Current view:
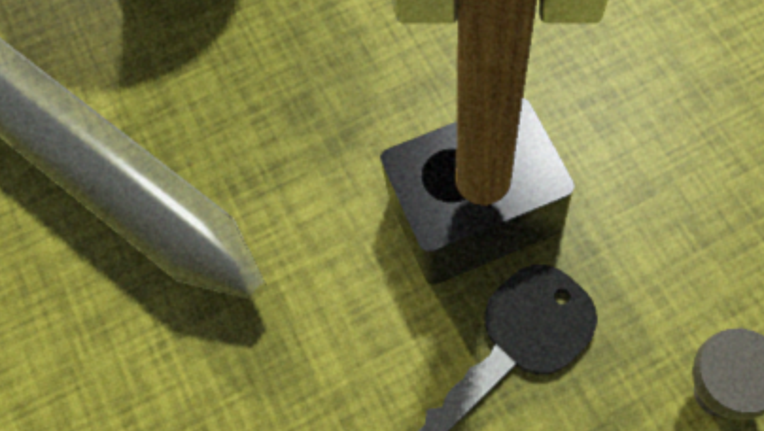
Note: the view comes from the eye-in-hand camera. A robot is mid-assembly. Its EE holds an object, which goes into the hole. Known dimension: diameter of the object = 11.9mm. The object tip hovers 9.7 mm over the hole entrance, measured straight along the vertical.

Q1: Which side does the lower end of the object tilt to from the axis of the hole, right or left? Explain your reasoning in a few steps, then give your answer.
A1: Lower end at (483, 179)
50 mm back along its center line: (493, 44)
If it were straight, that would be at (485, 40)
The difference has a component of 8.5 px right
At about 6.16 px/mm, that's 8.5 / 6.16 = 1.4 mm
Its top leans asin(1.4 / 50) = 2° that way, so its lower end points left
=> Left

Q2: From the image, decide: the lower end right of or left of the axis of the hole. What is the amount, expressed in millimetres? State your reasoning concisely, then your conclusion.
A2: Lower end at (483, 179), hole at (451, 175)
Gap along the axis ≈ 9.7 mm
Pushed straight in, it lands at (483, 199)
Its miss has a component of 31.0 px right
Scale that way ≈ 4.42 px/mm
Offset = 31.0 / 4.42 = 7.0 mm
=> 7.0 mm right

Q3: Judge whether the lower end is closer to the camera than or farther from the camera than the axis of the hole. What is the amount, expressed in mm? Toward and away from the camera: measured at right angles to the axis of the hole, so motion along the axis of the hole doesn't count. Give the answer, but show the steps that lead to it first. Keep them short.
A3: Lower end at (483, 179), hole at (451, 175)
Gap along the axis ≈ 9.7 mm
Pushed straight in, it lands at (483, 199)
Its miss has a component of 24.5 px closer to the camera
Scale that way ≈ 3.96 px/mm
Offset = 24.5 / 3.96 = 6.2 mm
=> 6.2 mm closer

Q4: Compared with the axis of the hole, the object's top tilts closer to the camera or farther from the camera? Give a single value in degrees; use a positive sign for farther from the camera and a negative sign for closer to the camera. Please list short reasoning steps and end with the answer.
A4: If it were straight, the object would be seen about 27° from end-on
It's seen about 26° from end-on
Its top leans 27 - 26 = 1° closer to the camera, so its lower end points farther from the camera
=> -1
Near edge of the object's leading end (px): (484, 204)
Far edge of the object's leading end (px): (482, 154)
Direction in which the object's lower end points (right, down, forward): [-0.03, 0.37, 0.93]
